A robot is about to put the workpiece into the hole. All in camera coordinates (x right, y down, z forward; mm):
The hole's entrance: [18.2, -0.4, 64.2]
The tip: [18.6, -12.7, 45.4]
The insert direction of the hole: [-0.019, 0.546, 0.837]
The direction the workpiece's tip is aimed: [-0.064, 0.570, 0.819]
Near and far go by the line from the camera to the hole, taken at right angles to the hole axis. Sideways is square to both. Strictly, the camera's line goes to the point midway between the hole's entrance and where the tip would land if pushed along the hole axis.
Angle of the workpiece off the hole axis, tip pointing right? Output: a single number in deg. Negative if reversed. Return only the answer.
-1

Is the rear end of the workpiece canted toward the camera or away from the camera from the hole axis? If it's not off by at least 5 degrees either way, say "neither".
neither

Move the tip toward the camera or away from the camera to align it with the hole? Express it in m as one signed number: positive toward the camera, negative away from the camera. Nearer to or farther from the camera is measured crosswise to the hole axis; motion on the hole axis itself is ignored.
0.0000
